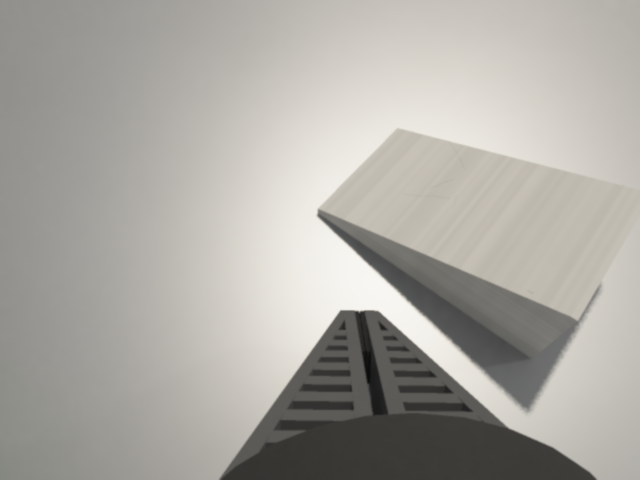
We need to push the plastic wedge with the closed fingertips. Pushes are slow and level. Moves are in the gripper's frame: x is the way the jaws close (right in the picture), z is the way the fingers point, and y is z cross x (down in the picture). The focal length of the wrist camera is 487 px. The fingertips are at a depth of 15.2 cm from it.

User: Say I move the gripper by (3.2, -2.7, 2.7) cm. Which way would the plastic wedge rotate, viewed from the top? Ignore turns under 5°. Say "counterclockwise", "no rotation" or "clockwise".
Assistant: clockwise

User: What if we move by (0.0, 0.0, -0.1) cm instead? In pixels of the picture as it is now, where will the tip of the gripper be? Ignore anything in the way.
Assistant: (359, 326)

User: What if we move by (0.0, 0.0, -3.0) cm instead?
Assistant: (366, 376)

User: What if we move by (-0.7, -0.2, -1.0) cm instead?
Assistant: (337, 332)
